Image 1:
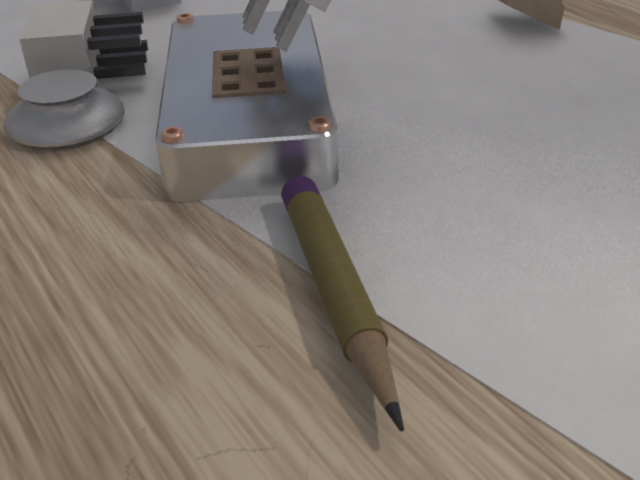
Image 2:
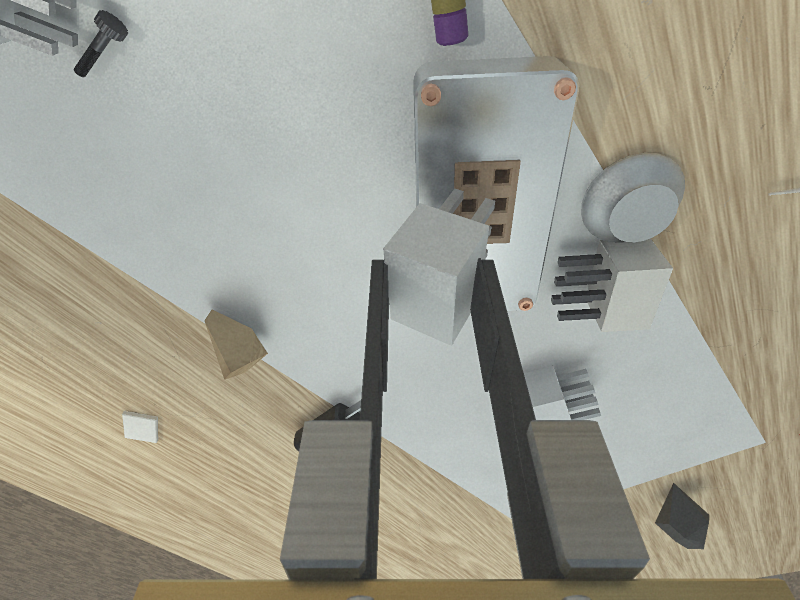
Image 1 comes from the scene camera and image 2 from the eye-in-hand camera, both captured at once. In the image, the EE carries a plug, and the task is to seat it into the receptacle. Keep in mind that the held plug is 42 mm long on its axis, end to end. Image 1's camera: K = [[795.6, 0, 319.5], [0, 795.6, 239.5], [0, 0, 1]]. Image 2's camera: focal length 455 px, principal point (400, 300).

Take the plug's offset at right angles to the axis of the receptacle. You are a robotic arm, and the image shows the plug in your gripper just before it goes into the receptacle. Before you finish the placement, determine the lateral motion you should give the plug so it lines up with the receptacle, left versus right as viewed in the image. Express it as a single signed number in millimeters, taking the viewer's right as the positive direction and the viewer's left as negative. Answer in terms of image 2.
+6.2 mm
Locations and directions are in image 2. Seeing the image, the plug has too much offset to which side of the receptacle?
The left
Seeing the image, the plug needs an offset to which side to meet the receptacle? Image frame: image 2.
The right
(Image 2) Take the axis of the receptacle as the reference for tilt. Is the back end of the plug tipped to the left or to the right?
left
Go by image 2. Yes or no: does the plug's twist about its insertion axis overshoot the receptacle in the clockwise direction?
Yes
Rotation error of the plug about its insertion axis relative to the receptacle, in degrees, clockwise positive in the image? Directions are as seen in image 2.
+3
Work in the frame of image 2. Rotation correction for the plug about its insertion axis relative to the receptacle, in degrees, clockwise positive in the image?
-3
